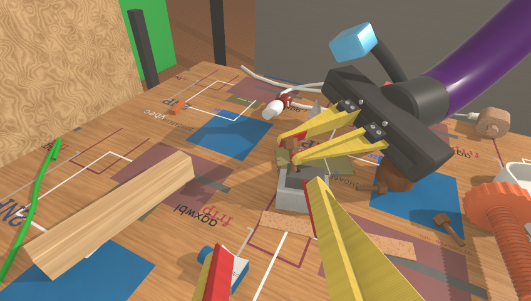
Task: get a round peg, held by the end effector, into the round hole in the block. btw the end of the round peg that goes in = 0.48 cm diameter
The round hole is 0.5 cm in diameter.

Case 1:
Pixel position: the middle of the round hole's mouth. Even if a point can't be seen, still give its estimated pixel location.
(297, 170)
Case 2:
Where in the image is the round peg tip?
(294, 170)
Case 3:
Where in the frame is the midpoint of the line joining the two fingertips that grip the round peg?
(285, 150)
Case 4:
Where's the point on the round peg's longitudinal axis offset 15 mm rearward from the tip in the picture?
(291, 154)
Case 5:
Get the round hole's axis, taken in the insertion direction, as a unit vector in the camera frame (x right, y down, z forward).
[-0.04, 0.77, 0.63]
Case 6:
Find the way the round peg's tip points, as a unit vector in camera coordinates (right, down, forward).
[0.16, 0.95, 0.27]
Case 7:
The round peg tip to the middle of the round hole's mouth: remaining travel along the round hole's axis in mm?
3.6 mm
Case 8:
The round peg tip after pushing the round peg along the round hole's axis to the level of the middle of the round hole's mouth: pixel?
(293, 173)
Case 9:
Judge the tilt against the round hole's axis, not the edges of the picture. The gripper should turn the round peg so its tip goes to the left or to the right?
So the tip goes to the left.
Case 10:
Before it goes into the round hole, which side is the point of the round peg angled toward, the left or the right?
It's angled toward the right.
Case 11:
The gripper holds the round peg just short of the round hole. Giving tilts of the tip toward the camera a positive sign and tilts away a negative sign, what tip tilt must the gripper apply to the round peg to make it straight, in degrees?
-21°
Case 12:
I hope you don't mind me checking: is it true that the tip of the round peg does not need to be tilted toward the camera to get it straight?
Yes
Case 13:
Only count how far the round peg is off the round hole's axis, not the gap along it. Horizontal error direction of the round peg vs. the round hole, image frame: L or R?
L
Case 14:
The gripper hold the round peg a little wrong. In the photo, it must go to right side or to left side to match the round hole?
Right side
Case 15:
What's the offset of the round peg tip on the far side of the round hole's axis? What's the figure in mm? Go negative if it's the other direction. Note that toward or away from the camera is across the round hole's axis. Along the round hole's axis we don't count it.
-4.7
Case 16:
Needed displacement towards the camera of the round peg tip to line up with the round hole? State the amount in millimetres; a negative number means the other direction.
-4.7
